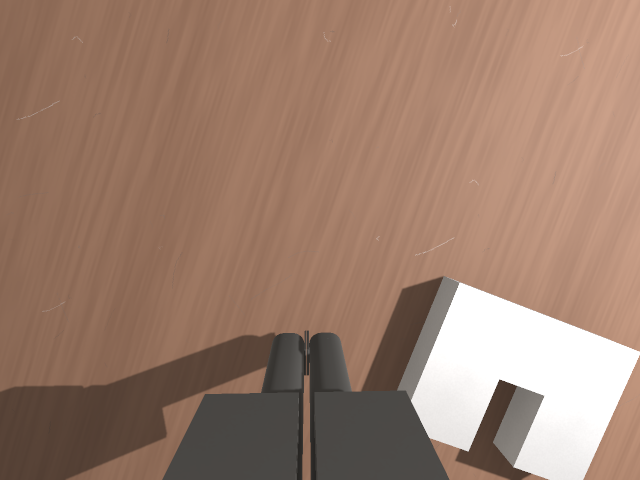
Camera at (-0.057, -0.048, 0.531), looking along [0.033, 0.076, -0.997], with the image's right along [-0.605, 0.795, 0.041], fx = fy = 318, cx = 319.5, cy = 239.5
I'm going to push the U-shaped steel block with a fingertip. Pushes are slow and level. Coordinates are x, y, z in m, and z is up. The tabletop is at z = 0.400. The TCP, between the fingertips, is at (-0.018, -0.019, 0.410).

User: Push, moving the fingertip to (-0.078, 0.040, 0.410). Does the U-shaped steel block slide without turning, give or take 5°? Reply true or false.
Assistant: false
